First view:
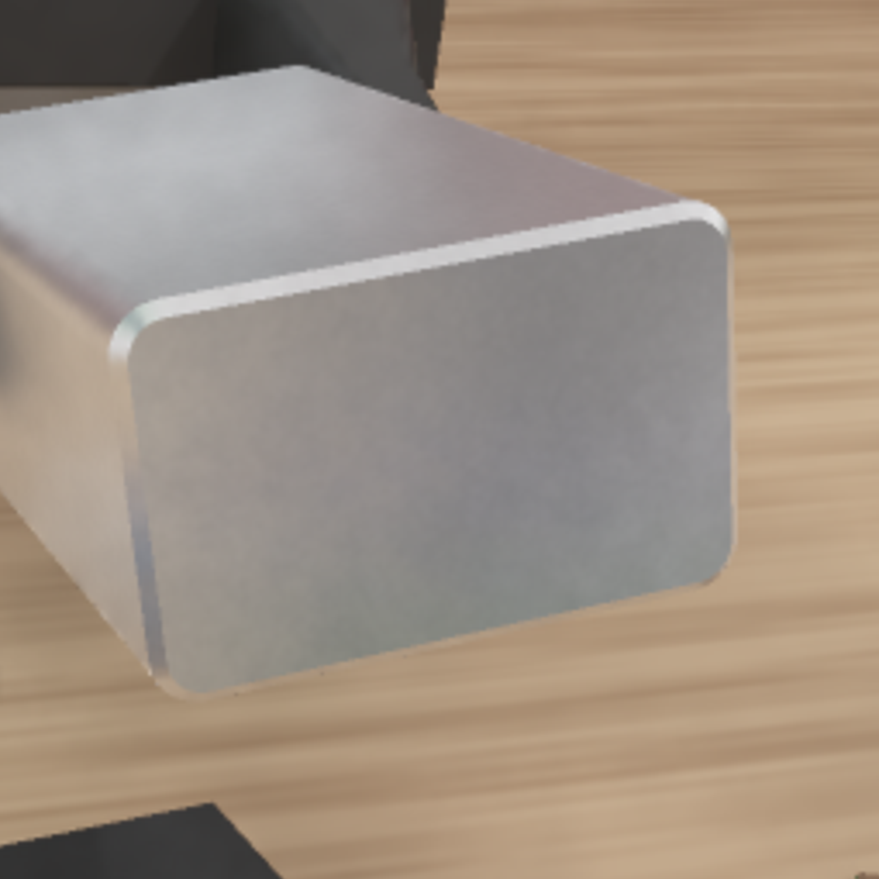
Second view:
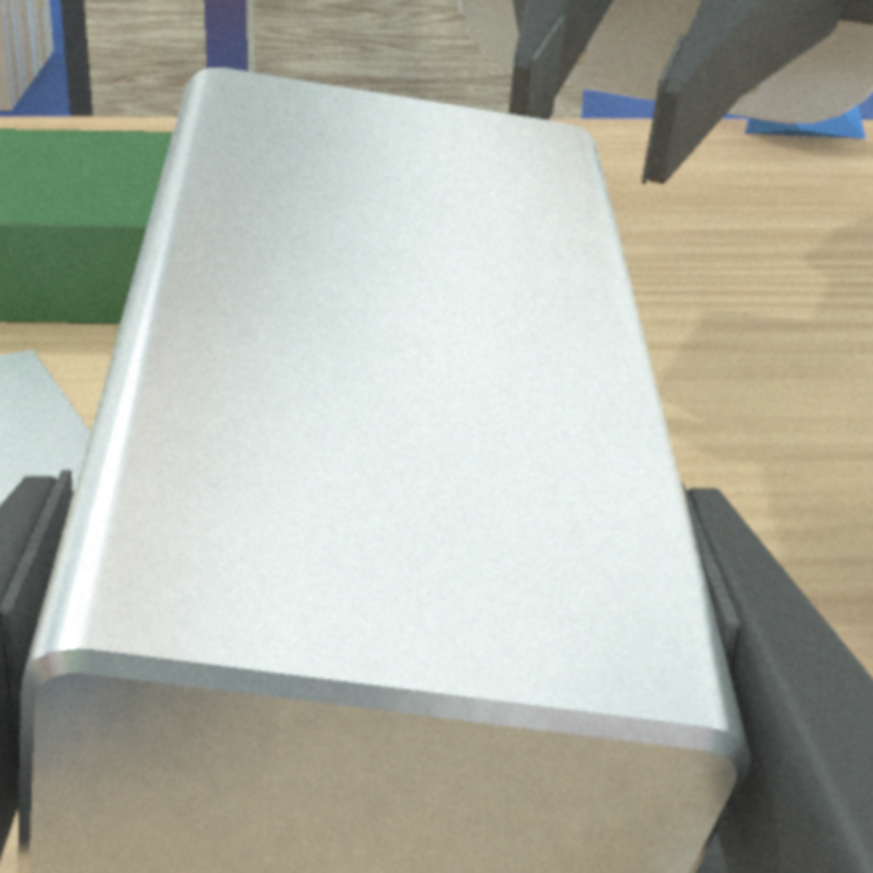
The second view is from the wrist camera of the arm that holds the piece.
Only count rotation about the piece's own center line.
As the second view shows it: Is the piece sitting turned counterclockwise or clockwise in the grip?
Clockwise
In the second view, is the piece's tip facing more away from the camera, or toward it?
Away
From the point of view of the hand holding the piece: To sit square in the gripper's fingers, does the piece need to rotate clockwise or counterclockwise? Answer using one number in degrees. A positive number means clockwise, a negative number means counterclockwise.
-9
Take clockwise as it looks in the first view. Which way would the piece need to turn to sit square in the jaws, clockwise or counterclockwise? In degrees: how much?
9 degrees clockwise
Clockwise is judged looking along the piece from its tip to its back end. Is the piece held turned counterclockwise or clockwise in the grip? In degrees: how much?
9 degrees counterclockwise
